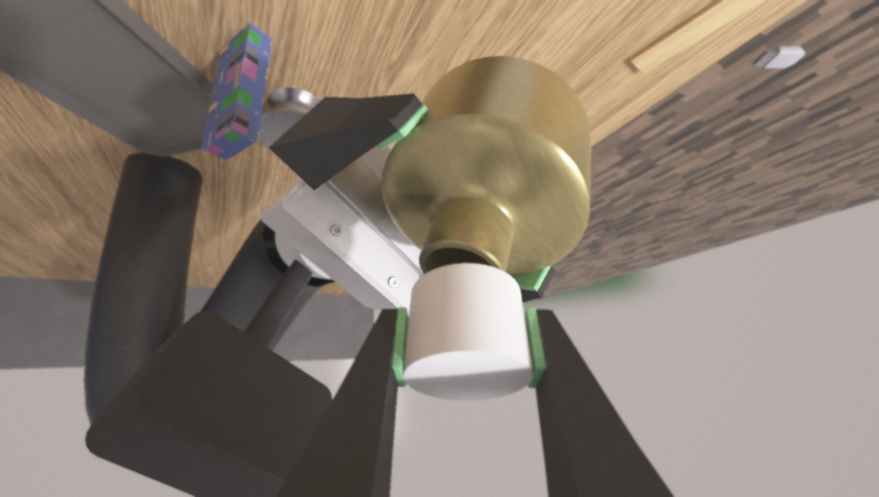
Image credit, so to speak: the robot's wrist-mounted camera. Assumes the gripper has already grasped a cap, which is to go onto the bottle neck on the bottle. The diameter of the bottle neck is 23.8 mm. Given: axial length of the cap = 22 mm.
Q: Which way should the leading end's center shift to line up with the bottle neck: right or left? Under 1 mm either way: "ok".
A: Left

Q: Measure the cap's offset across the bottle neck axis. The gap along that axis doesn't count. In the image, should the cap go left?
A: Yes

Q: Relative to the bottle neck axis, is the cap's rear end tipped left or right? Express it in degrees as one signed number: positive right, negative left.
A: 14.5

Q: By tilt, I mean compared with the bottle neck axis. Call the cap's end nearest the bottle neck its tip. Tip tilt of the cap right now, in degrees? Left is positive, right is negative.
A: +14.5°

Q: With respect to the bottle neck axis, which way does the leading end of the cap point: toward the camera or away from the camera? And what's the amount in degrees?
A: Away, 1.9 degrees

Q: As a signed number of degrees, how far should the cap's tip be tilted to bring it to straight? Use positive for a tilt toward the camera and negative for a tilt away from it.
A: +1.9°

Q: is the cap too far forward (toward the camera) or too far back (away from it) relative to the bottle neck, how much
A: too far back, 2.2 mm

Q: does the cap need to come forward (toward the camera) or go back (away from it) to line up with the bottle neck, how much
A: forward, 2.2 mm

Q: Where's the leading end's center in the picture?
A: (464, 296)

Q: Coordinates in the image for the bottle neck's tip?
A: (459, 272)

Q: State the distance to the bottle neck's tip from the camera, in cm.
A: 9.8 cm

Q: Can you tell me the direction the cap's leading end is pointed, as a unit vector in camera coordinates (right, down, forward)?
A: [0.01, -0.76, 0.66]

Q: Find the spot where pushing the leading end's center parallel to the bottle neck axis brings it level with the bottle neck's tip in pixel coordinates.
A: (469, 279)

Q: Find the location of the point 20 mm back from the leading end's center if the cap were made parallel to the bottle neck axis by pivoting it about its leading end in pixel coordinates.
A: (445, 367)
